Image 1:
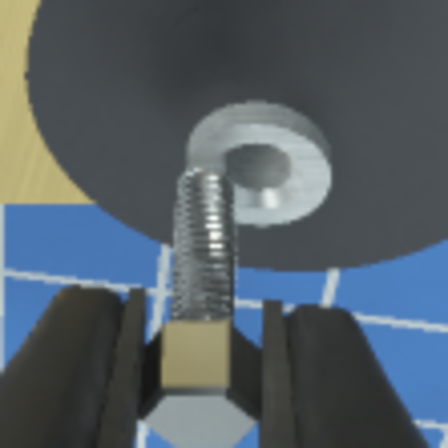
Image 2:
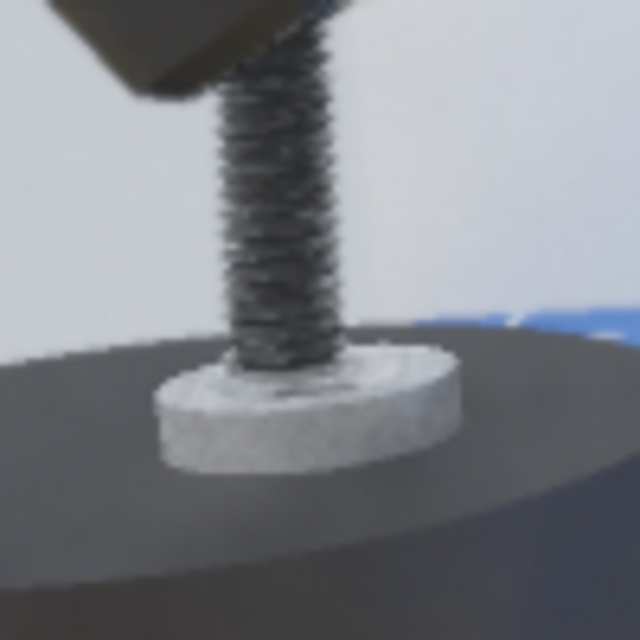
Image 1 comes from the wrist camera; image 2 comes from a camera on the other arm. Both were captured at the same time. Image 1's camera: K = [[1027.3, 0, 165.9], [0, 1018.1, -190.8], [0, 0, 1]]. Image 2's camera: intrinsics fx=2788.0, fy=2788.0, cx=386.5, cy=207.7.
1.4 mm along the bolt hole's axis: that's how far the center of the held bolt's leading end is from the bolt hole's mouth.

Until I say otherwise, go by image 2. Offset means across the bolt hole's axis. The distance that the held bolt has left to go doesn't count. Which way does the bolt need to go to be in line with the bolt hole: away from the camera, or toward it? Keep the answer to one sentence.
It needs to go away from the camera.

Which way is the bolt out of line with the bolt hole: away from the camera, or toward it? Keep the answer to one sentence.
It is out of line toward the camera.

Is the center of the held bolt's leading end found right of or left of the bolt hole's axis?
Left

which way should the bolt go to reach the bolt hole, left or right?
right
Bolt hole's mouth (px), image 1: [258, 176]
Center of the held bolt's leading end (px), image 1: [206, 184]
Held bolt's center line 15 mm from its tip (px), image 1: [202, 327]
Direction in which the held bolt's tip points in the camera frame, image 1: [0.06, -0.54, 0.84]
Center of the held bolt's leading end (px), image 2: [285, 370]
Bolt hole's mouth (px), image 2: [306, 376]
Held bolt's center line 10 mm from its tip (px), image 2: [276, 157]
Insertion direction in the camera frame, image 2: [0.11, 0.98, 0.14]
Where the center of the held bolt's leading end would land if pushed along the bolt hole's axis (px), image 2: [288, 400]
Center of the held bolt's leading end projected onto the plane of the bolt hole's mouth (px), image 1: [206, 173]
